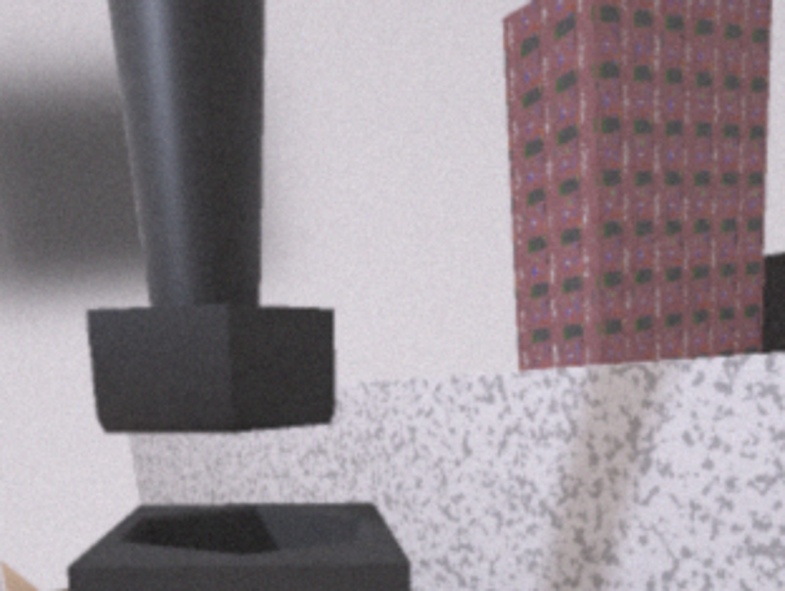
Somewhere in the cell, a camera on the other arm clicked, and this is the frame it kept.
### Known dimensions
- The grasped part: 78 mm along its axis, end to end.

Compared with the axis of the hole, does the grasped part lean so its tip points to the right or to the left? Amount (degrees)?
right, 1 degree
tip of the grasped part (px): (212, 424)
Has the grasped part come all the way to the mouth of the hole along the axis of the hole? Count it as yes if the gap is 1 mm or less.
no
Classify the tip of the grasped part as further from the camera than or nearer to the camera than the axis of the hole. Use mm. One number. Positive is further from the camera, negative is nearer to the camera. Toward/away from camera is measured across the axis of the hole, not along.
3.6
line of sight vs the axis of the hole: 80 degrees
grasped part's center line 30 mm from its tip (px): (193, 116)
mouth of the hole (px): (250, 526)
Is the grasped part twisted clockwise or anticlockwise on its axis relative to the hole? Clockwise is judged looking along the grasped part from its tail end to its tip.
anticlockwise
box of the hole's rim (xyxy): [127, 507, 366, 552]
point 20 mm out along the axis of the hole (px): (244, 334)
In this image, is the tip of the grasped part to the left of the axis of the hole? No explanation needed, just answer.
yes
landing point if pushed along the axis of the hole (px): (216, 521)
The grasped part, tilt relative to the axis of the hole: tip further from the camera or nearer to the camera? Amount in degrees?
further, 1 degree
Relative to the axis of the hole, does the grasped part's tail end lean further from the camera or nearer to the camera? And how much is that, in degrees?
nearer, 1 degree
